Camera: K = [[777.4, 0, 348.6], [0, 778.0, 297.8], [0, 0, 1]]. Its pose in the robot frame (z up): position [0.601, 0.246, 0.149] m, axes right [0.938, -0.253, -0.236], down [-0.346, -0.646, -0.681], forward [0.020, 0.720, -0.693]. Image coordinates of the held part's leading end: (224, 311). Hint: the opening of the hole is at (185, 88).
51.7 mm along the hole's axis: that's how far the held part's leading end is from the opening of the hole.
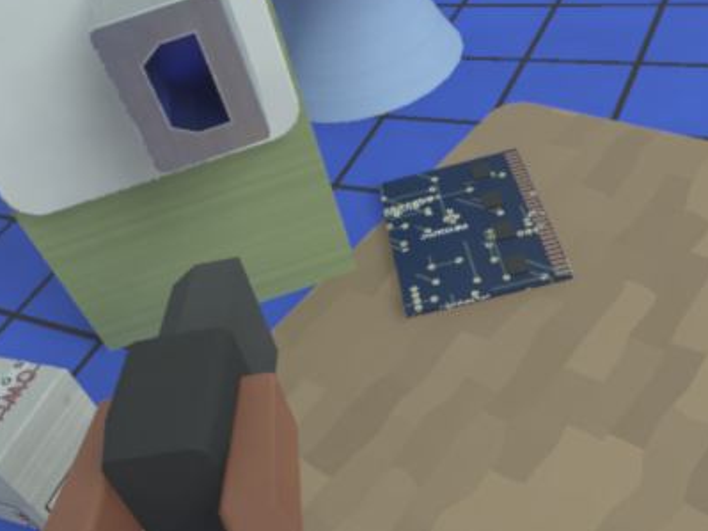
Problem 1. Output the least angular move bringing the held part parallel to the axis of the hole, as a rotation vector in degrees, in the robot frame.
[5, 0, 11]

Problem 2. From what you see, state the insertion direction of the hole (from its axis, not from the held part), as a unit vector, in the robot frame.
[0.06, 1.00, 0.00]

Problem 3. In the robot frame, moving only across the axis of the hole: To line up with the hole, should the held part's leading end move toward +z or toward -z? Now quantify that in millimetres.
+z, 10.0 mm

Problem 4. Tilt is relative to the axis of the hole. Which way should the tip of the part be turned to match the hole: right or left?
Left

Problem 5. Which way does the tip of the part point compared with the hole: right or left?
Right

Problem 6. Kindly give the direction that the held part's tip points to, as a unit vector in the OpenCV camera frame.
[0.01, -0.65, 0.76]

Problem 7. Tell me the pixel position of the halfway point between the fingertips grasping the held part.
(200, 415)

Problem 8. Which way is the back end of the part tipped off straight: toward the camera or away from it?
The back end is tipped toward the camera.

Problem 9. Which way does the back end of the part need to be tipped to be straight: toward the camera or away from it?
The back end needs to be tipped away from the camera.

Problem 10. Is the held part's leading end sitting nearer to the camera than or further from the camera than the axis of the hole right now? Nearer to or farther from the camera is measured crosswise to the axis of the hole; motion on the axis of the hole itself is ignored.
Further

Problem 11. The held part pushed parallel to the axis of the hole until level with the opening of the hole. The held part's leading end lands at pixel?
(202, 133)

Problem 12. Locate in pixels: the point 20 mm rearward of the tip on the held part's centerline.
(203, 413)
